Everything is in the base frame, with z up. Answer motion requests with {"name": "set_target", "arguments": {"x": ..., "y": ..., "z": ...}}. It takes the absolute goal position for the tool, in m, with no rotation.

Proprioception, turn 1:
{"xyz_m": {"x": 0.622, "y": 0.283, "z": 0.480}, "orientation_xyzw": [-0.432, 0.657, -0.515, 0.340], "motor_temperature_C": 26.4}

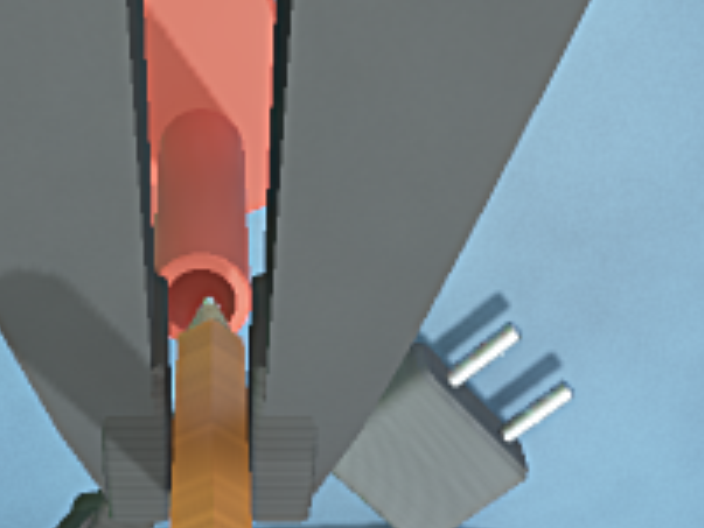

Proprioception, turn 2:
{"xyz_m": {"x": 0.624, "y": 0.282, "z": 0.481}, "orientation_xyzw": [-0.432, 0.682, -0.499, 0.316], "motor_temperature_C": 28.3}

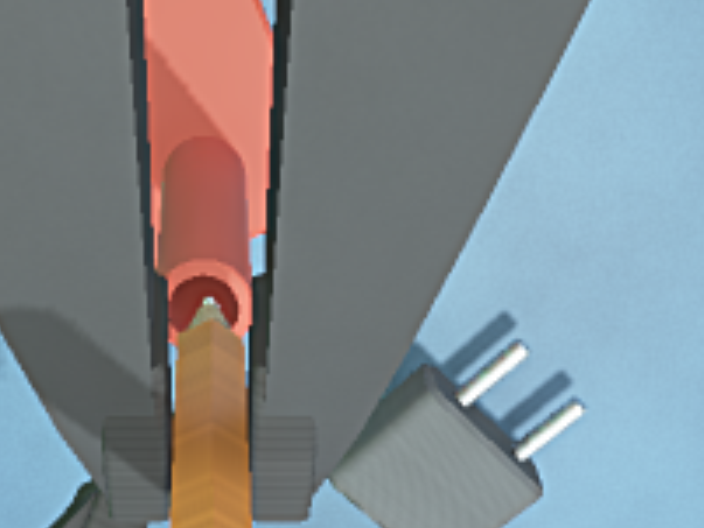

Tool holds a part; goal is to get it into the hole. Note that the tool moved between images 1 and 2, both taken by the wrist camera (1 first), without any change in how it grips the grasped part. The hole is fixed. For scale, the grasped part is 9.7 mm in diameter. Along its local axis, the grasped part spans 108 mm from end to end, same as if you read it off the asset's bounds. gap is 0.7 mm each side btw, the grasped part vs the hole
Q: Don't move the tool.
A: {"name": "set_target", "arguments": {"x": 0.624, "y": 0.282, "z": 0.481}}
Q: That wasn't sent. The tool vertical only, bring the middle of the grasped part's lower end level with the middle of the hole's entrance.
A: {"name": "set_target", "arguments": {"x": 0.624, "y": 0.282, "z": 0.461}}
